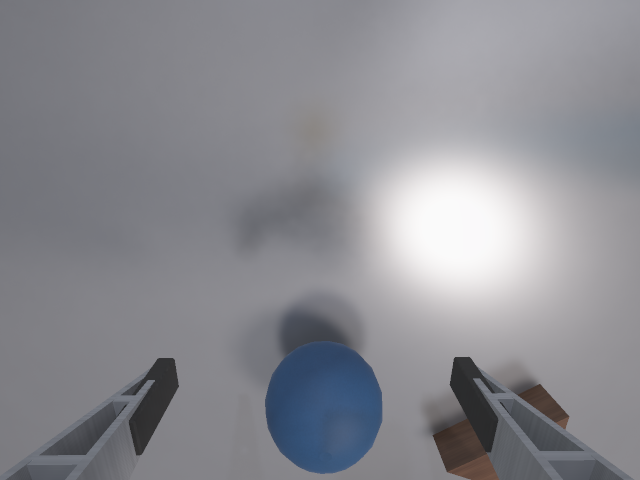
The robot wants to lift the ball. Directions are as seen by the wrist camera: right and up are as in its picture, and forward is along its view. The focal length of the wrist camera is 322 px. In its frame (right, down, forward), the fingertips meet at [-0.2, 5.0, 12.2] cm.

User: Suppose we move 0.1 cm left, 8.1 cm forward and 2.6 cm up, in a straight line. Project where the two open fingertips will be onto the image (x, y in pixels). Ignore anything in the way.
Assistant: [232, 277] and [397, 277]

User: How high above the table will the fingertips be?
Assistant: -1.5 cm

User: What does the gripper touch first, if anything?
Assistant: The table

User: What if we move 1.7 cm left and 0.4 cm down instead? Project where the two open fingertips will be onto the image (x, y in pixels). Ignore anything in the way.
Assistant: [132, 383] and [406, 382]

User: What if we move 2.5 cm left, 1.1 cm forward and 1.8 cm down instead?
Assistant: [129, 405] and [380, 403]

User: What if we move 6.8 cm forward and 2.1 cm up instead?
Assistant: [228, 289] and [404, 289]

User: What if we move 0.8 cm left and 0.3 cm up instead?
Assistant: [157, 363] and [431, 362]
